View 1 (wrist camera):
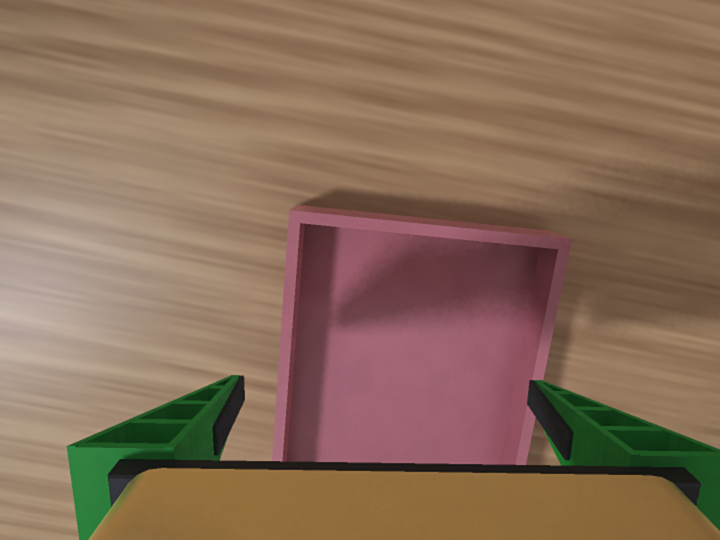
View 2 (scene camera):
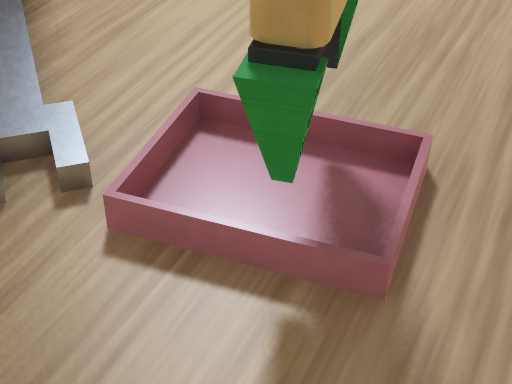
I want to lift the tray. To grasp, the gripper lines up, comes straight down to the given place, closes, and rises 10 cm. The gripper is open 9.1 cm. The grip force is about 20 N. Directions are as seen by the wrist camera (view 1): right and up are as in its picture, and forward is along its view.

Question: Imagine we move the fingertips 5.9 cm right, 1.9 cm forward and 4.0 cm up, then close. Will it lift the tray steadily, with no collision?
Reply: Yes.
